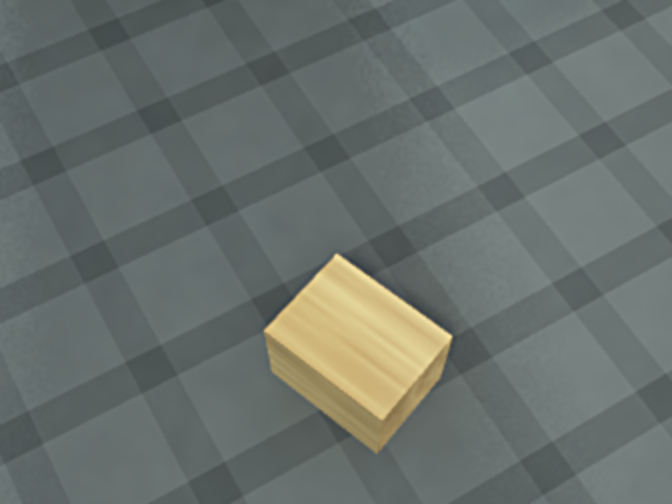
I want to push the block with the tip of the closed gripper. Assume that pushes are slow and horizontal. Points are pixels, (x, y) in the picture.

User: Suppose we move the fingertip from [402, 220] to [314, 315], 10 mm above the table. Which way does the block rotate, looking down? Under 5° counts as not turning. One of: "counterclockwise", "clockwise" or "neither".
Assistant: counterclockwise
